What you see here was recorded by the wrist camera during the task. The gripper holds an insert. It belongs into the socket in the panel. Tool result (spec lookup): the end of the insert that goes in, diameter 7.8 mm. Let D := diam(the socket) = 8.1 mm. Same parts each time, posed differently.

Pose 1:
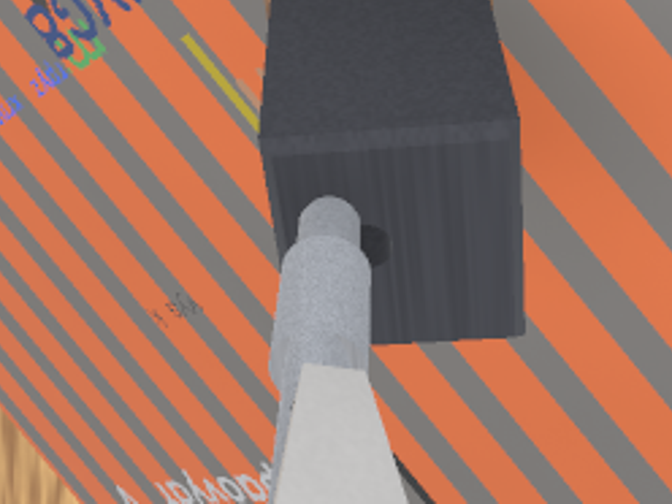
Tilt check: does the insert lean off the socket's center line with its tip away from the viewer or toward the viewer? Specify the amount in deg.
Away, 7 degrees

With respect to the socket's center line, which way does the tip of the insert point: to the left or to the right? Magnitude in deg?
Right, 3 degrees

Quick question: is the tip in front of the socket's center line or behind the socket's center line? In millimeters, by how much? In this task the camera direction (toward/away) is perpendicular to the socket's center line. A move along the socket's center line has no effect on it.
In front, 6 mm

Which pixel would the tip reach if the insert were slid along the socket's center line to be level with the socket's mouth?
(330, 210)

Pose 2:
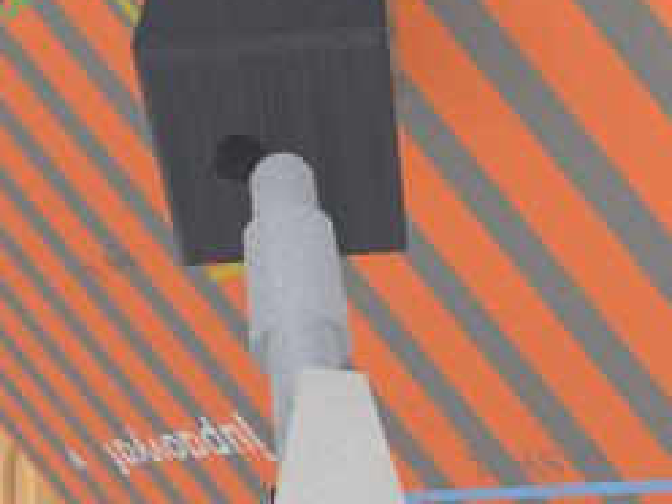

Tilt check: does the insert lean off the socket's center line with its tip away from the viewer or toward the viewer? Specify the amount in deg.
Toward, 4 degrees

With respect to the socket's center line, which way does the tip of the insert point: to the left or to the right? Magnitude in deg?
Left, 8 degrees

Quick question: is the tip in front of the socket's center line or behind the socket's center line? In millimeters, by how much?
In front, 5 mm

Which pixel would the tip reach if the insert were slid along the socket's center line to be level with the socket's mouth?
(283, 132)

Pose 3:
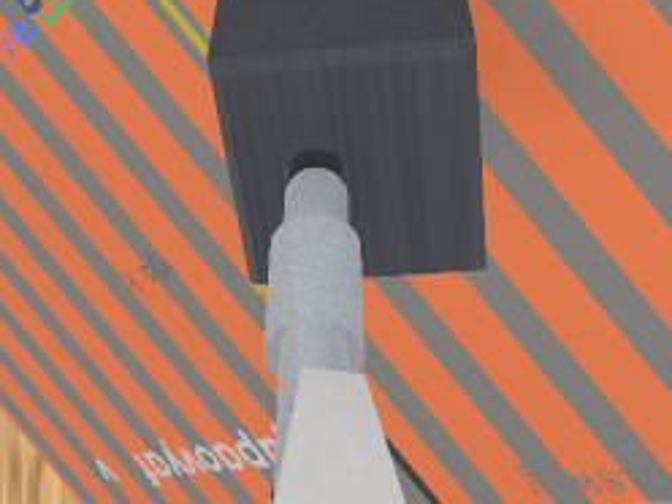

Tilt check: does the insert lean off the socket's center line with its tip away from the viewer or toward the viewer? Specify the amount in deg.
0 degrees

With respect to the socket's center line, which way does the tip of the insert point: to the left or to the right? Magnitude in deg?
0 degrees

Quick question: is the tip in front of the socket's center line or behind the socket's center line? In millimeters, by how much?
0 mm

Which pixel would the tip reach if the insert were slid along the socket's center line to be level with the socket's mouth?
(316, 174)

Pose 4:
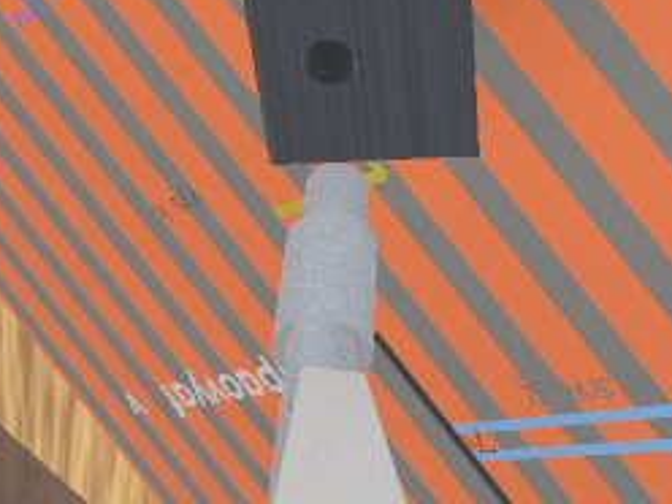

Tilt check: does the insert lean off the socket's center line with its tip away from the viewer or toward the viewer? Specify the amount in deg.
Toward, 2 degrees

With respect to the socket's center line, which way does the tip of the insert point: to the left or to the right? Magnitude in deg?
Right, 2 degrees

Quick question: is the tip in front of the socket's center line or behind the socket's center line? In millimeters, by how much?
0 mm

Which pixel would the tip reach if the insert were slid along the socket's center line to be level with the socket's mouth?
(342, 64)

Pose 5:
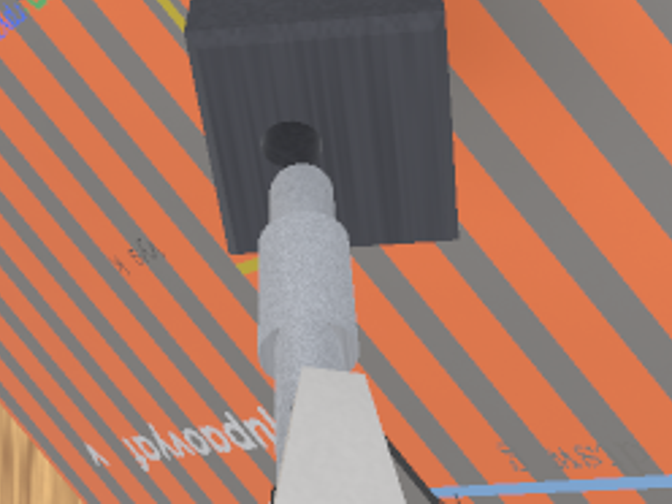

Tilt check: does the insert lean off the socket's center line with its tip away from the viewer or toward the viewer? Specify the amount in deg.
Toward, 1 degree

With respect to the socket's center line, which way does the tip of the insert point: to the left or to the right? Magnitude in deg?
Left, 3 degrees

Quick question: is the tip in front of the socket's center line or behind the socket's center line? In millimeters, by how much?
0 mm

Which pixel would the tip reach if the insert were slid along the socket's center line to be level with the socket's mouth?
(302, 147)

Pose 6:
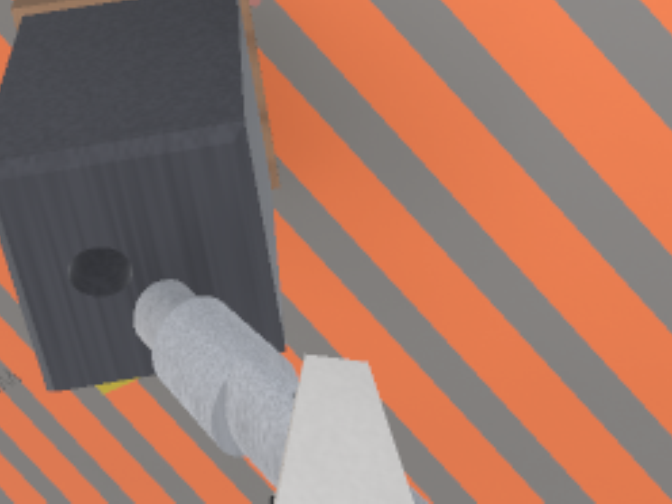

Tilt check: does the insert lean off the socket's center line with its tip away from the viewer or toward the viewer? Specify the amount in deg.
Away, 22 degrees

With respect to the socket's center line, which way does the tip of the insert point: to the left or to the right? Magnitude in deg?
Left, 26 degrees

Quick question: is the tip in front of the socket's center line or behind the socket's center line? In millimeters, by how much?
Behind, 1 mm

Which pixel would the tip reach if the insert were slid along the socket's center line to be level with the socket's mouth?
(160, 283)
